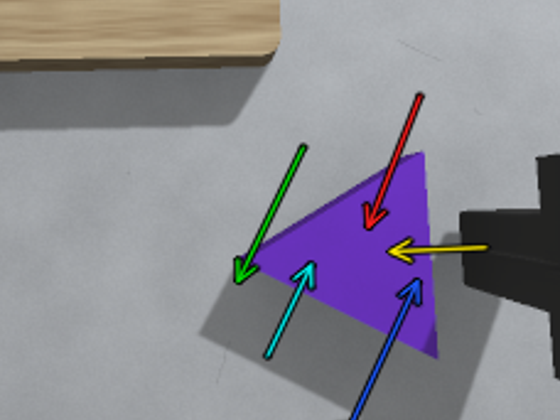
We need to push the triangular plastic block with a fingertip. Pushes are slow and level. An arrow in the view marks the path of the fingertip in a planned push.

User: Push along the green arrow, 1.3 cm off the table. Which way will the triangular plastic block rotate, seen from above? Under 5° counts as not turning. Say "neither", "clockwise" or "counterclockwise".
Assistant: counterclockwise
